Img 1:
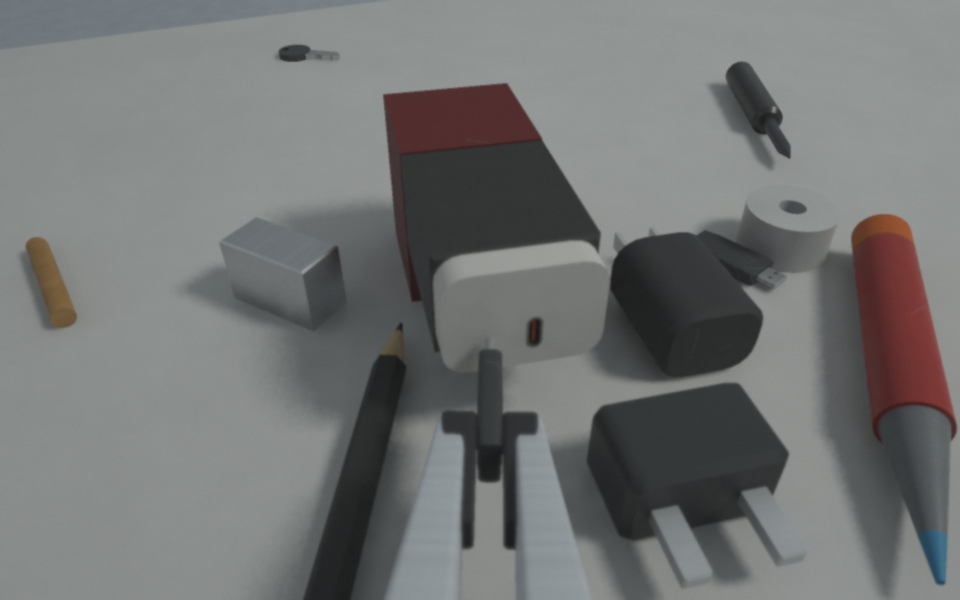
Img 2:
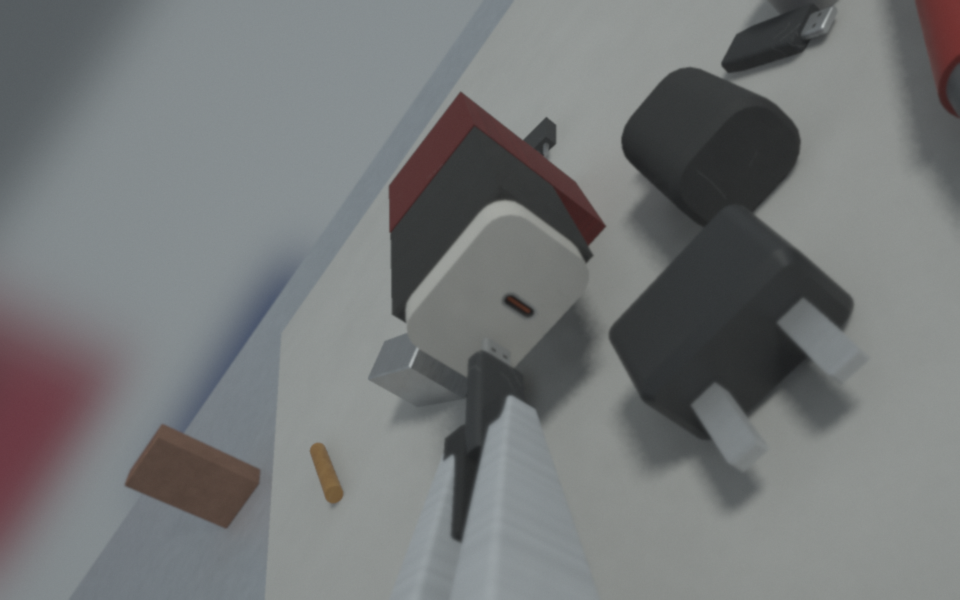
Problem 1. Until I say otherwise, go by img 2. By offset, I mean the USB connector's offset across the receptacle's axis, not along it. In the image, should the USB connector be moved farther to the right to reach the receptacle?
Yes
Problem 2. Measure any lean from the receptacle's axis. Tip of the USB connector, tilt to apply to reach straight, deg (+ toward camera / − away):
-8.8°
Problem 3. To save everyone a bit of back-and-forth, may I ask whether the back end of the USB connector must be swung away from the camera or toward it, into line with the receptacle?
Toward
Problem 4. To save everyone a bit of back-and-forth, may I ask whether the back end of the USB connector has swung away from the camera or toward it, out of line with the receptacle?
Away
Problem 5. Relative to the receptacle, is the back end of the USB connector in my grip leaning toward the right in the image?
No
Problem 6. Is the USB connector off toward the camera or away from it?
away
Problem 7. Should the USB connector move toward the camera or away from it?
toward
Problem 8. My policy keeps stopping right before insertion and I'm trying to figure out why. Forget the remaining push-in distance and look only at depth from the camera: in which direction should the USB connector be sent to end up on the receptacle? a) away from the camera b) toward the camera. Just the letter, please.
b
